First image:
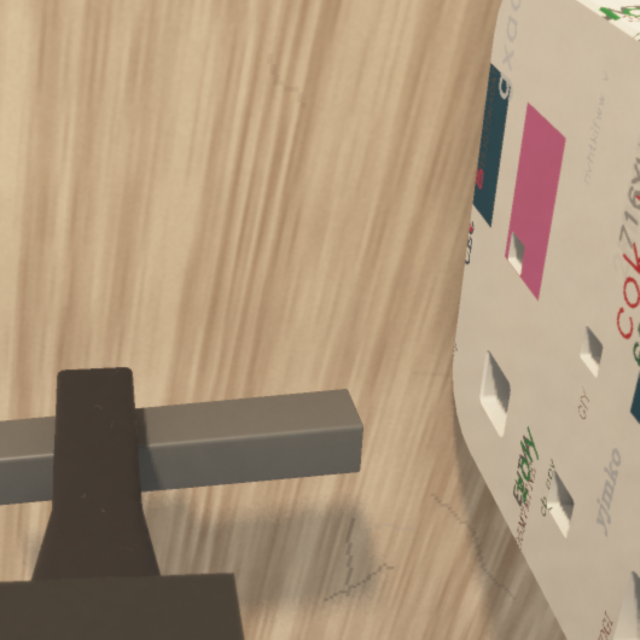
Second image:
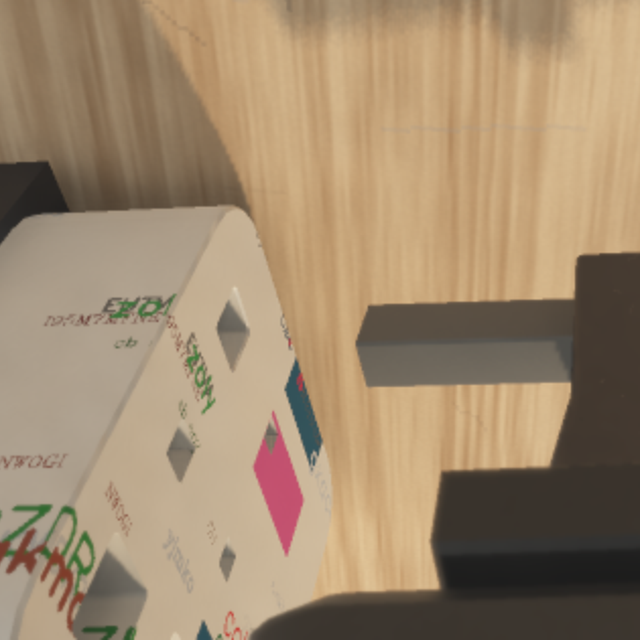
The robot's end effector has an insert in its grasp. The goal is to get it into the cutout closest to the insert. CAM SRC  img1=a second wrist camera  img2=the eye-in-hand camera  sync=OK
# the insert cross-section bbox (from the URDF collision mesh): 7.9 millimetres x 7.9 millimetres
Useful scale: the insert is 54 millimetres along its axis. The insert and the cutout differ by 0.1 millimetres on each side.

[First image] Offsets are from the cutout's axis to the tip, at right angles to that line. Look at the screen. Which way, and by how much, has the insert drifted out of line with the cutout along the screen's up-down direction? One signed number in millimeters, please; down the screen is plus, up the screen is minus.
+3.5 mm
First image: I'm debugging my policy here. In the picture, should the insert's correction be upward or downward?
Upward
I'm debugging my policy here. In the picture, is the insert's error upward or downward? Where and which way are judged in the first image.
Downward
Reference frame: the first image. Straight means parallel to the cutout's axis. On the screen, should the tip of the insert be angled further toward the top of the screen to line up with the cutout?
No
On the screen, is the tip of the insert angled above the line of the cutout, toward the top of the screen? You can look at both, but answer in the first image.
Yes
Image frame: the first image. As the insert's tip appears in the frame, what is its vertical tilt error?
Tip tilted up
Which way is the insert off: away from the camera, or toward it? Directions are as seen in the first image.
toward
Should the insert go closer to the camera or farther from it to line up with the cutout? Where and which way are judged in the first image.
Farther
